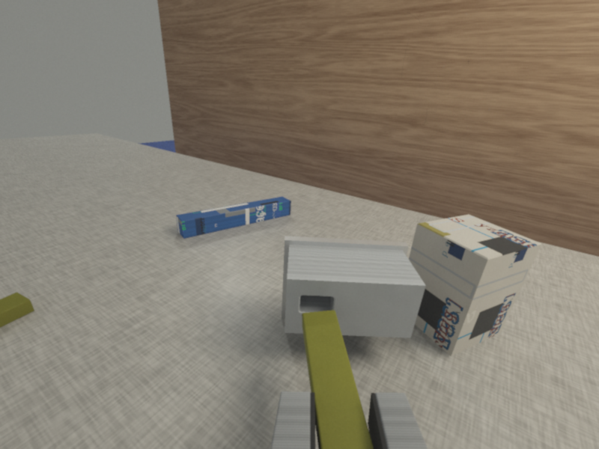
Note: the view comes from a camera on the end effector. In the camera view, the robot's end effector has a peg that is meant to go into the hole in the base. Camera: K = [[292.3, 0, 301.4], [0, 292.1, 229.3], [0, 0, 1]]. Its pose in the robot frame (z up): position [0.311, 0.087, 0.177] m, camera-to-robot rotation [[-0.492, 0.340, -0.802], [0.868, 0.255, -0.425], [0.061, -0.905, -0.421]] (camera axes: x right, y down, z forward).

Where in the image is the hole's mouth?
[316, 304]
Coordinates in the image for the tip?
[318, 318]
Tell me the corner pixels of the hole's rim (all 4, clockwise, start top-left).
[300, 295], [334, 297], [332, 313], [299, 312]
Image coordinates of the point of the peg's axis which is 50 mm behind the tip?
[344, 445]
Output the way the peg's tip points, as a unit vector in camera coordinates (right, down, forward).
[-0.10, -0.48, 0.87]
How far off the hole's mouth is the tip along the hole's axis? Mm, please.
7.7 mm
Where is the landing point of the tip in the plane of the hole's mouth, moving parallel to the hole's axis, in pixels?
[317, 307]
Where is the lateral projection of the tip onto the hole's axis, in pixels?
[317, 316]
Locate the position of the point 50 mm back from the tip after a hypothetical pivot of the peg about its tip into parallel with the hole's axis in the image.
[328, 440]
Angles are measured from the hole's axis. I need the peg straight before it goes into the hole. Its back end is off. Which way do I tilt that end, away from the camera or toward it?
Toward the camera.
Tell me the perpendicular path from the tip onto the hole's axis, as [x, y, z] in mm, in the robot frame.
[0.3, -0.5, 1.3]
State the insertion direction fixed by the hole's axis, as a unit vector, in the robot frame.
[-0.87, -0.50, 0.00]
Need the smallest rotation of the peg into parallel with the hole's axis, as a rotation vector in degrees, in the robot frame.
[2, -3, -6]
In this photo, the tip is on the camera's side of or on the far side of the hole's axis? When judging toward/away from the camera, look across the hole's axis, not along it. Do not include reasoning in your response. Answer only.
Far side
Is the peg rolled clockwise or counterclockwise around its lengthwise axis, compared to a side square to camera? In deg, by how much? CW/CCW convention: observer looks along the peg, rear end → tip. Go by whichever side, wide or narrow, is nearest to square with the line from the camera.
Clockwise, 9.0°
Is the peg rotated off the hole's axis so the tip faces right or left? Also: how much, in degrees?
Left, 5.1°
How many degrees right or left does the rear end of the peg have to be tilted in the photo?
5.1° left.
